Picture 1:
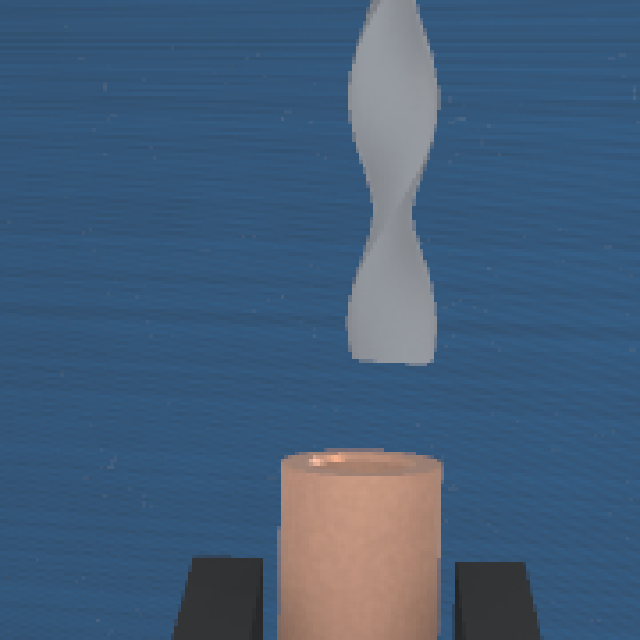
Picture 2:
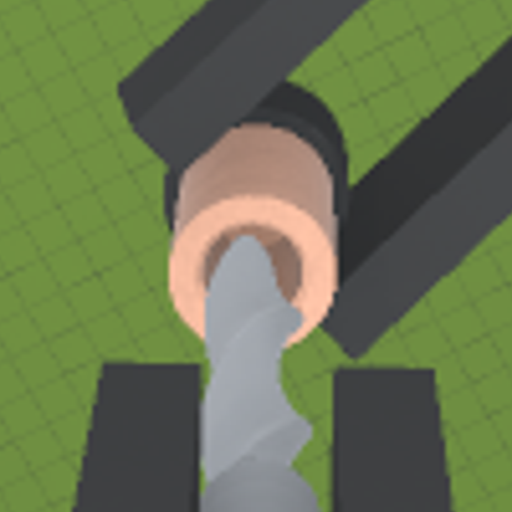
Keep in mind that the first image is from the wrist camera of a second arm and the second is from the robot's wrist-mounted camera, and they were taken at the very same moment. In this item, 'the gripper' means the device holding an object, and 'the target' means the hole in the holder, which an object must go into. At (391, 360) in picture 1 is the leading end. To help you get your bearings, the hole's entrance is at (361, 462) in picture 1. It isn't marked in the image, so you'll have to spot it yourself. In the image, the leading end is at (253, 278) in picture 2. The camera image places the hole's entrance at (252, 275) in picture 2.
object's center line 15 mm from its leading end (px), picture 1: (393, 180)
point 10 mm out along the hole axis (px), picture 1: (364, 345)
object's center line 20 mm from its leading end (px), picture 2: (255, 387)
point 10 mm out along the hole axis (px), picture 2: (250, 324)
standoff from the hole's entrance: 9 mm
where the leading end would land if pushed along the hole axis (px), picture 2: (255, 236)
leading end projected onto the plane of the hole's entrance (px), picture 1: (389, 467)
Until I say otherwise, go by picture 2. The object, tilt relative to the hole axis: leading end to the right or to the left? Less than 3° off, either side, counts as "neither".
neither
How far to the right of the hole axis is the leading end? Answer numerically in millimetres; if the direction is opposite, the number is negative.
0
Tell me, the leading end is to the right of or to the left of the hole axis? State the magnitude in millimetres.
0 mm
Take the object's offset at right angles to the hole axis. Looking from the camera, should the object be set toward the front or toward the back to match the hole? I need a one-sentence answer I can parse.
It should be set toward the back.
